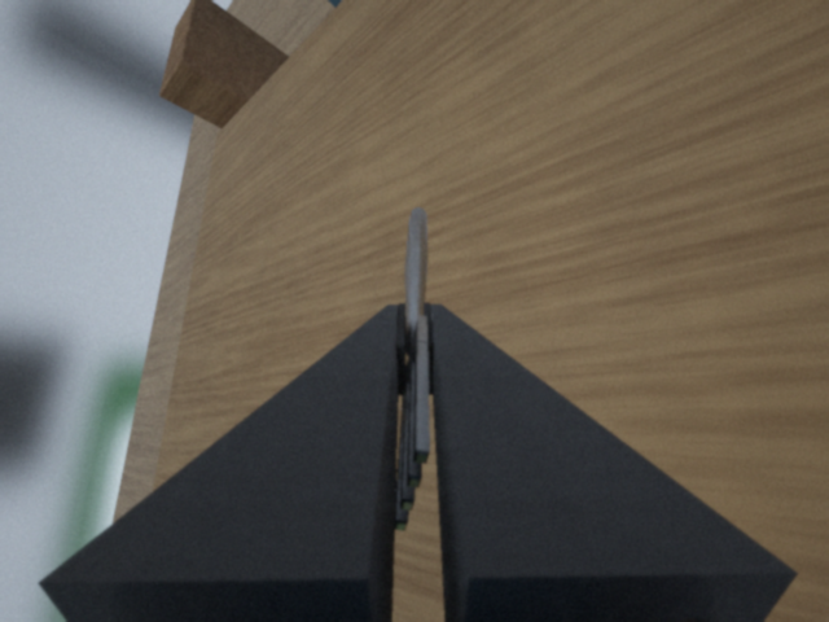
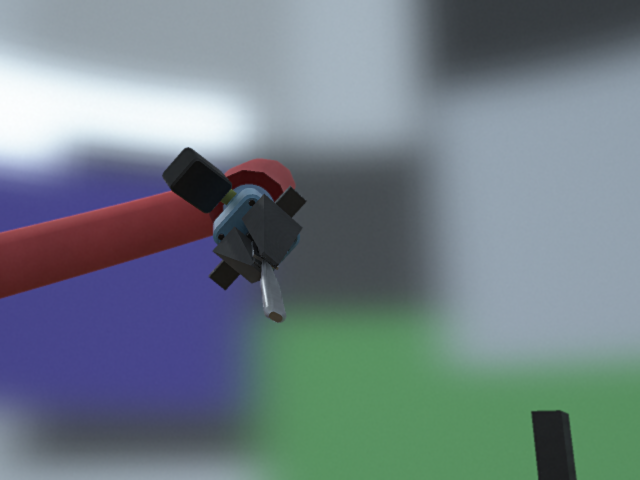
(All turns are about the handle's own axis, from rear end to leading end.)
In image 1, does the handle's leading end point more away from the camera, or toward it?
away
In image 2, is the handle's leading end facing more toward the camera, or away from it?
toward
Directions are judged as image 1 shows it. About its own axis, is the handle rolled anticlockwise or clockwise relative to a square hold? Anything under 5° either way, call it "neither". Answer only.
clockwise
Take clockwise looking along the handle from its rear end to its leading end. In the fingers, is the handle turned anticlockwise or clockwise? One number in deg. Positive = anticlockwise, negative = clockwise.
-12
